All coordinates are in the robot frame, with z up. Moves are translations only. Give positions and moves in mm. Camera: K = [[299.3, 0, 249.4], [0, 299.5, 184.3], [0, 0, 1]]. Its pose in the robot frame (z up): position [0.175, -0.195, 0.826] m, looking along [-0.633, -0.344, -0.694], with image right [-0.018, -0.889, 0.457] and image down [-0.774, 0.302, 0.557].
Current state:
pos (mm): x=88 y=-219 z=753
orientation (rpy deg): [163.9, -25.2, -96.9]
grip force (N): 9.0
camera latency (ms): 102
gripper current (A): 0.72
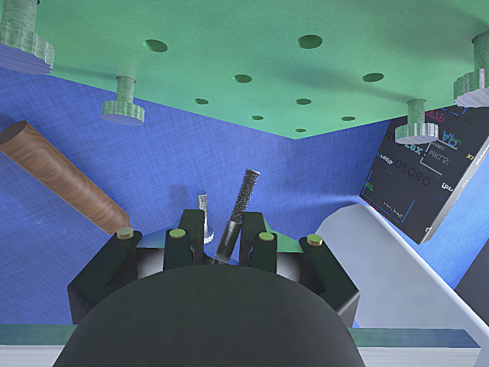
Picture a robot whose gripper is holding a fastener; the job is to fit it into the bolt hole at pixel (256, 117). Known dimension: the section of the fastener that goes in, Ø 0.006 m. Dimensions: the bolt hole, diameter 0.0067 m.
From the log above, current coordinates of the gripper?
x=88 y=-219 z=753
